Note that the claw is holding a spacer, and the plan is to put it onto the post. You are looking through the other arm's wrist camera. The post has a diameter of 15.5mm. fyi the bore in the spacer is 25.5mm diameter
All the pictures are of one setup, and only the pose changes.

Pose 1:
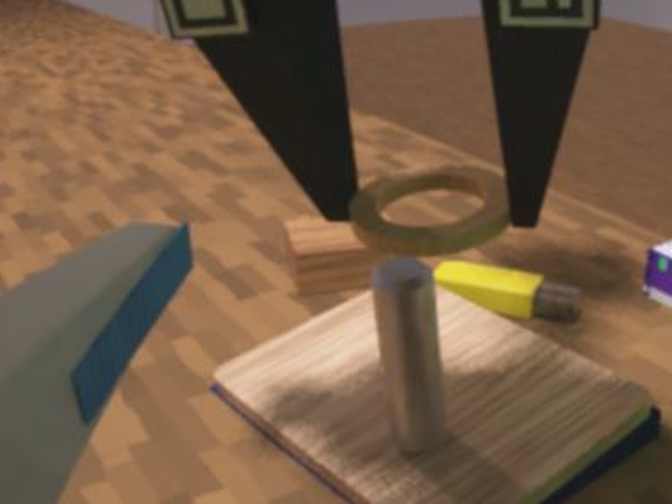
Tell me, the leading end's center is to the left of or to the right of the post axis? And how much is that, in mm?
Right, 8.5 mm
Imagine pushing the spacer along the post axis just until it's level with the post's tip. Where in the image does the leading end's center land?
(437, 268)
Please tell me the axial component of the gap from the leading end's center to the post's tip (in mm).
14.0 mm

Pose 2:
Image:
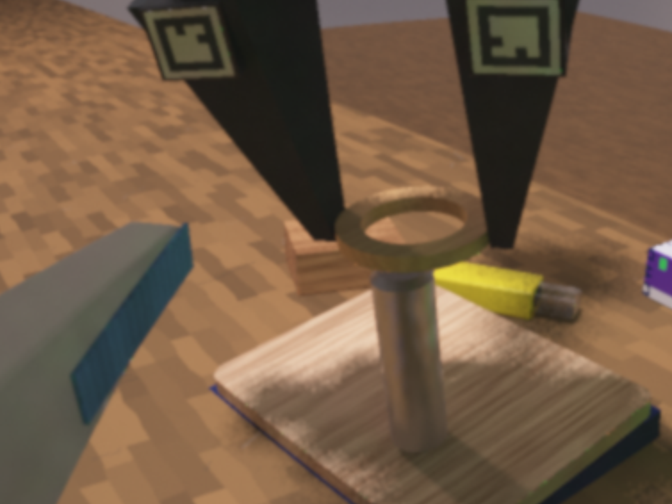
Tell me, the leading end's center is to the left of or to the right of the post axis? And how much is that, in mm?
Right, 4.1 mm
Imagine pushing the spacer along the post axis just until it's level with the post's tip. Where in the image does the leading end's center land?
(417, 256)
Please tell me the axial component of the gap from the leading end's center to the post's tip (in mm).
6.0 mm

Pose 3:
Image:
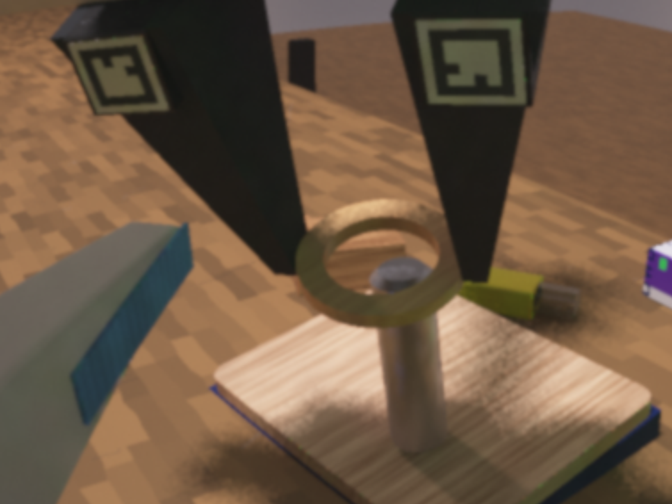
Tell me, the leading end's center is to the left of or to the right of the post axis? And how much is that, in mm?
Left, 4.2 mm
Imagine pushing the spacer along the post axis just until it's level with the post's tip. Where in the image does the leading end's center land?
(385, 296)
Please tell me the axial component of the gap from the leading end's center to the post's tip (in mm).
7.4 mm

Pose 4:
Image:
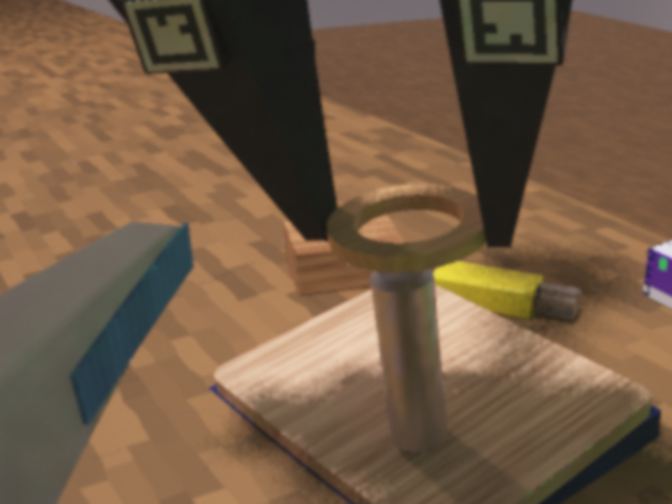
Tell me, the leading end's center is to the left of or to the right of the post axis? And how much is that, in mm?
Right, 2.8 mm
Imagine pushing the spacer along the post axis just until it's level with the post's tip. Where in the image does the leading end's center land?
(413, 269)
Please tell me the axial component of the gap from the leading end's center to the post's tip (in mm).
9.5 mm

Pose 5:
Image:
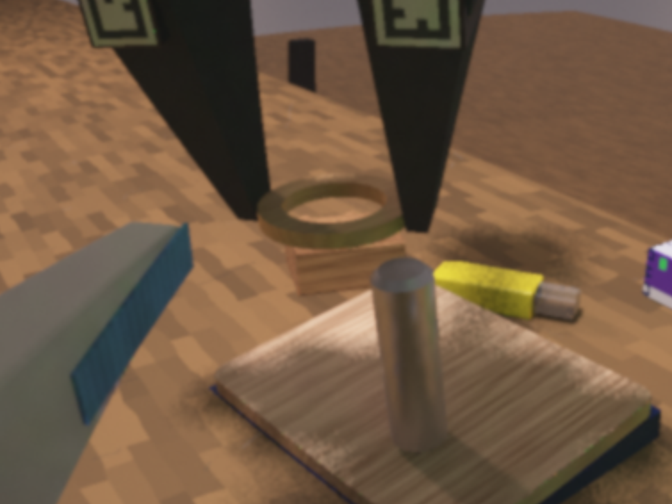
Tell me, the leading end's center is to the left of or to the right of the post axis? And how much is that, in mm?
Left, 14.3 mm
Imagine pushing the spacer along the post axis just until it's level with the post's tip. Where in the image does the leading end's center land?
(340, 251)
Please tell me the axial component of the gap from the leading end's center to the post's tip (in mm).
9.7 mm
